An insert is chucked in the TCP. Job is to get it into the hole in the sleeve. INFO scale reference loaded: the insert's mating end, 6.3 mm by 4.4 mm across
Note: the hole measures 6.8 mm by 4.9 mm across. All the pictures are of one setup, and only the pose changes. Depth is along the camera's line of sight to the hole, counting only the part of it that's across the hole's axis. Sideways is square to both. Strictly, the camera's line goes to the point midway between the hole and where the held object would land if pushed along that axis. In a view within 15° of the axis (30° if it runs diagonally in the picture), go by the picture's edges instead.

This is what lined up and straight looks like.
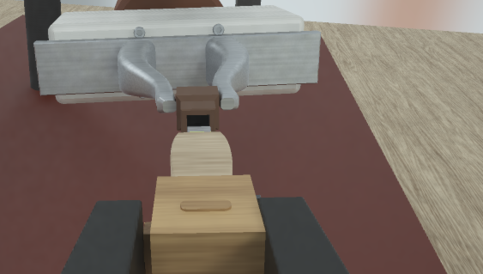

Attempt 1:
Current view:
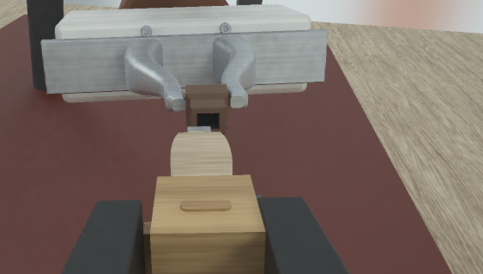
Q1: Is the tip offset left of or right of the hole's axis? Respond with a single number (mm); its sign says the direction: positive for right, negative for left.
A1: -3.0
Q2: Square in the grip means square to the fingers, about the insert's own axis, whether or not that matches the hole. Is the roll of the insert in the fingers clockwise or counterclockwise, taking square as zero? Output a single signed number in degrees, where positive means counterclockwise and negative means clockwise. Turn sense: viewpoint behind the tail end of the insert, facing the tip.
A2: 0
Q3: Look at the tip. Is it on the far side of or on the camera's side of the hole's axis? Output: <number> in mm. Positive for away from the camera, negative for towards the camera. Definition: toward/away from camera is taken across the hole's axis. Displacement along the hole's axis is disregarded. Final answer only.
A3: +0.3
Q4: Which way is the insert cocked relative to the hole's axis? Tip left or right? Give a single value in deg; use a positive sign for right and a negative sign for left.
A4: 0
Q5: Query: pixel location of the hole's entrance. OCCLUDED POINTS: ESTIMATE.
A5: (208, 121)
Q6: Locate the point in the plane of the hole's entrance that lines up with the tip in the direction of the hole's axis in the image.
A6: (198, 123)

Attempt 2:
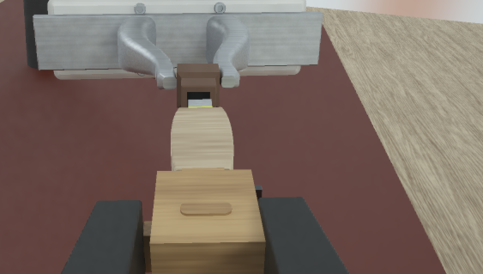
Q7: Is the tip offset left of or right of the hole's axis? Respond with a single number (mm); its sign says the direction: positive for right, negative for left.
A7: +0.2
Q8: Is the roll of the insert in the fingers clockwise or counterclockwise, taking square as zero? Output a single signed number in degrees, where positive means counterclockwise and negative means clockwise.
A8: 0
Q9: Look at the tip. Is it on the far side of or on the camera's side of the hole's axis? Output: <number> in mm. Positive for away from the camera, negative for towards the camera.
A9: -1.7
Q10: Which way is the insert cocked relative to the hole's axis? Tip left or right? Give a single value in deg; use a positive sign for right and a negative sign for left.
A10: +1
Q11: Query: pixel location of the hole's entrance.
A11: (198, 99)
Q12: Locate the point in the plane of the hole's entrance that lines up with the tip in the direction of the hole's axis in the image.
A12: (199, 94)

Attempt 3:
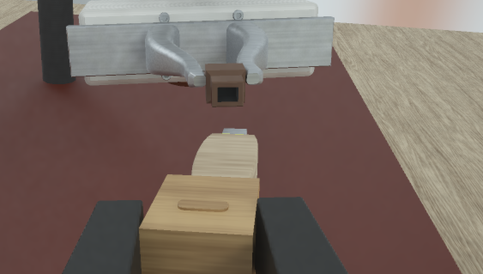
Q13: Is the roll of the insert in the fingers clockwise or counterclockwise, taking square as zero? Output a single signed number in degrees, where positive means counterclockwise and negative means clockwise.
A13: 0
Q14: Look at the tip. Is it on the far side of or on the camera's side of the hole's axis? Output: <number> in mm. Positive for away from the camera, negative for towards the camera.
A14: +4.1
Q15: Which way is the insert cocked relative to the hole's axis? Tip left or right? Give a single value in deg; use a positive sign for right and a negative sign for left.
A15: +9
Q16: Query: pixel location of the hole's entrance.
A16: (227, 94)
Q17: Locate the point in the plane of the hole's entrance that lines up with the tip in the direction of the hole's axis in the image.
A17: (228, 107)

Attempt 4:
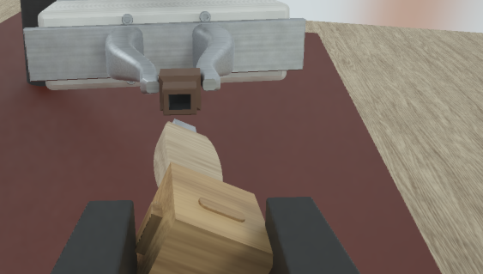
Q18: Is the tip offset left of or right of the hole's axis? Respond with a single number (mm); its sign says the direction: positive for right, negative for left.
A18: +0.9
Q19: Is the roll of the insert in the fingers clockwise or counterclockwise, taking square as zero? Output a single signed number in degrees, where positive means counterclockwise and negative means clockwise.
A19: -25
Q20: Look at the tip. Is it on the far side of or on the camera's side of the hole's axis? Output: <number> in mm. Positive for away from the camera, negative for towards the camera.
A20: +3.3
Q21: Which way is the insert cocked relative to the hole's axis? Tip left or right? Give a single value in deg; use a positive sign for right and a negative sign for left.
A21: -3
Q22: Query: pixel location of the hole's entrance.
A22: (179, 102)
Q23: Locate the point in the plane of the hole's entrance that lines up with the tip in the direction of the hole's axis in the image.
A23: (182, 112)

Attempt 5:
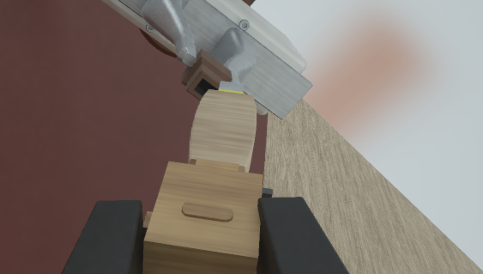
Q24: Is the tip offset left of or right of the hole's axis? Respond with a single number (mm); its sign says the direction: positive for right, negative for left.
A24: +7.3
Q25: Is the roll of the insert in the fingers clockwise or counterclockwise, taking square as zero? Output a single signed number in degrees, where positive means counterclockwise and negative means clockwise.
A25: -5
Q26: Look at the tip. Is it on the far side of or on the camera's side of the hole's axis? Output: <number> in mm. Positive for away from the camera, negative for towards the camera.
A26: -8.4
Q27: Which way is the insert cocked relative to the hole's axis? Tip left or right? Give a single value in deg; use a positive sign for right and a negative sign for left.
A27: +7
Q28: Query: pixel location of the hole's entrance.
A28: (206, 90)
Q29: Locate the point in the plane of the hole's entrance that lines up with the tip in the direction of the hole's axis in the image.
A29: (227, 62)

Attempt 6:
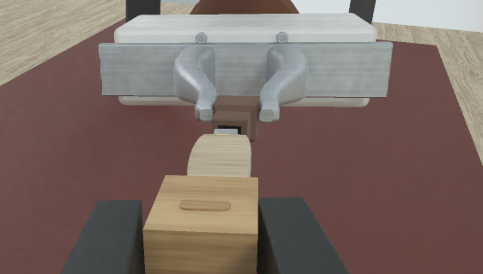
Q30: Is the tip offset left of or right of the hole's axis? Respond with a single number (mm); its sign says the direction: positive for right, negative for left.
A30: -0.6
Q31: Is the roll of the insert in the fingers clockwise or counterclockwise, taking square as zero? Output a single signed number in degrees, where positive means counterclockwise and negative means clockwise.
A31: 0
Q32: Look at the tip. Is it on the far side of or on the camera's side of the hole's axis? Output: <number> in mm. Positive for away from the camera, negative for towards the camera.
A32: -1.2
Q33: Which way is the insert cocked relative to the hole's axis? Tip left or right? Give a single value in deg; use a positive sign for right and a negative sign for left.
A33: -4
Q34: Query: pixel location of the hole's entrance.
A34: (229, 133)
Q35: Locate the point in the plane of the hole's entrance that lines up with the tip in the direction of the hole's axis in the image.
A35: (229, 129)

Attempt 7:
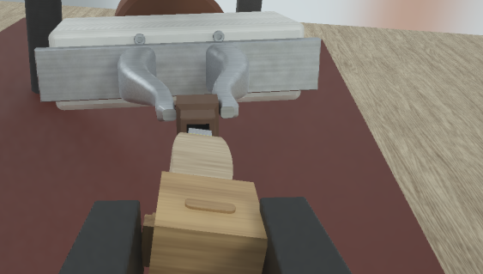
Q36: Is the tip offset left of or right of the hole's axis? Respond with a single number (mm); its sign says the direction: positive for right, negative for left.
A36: +0.2
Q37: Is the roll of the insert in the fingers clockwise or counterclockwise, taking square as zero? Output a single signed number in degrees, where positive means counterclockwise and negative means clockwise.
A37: -9
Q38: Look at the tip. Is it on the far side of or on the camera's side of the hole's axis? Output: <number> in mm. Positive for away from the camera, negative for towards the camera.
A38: -1.7
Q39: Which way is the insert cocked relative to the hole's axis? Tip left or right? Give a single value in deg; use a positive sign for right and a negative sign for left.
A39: 0
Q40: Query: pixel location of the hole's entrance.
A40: (198, 131)
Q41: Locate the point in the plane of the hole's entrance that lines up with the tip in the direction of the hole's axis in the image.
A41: (198, 126)
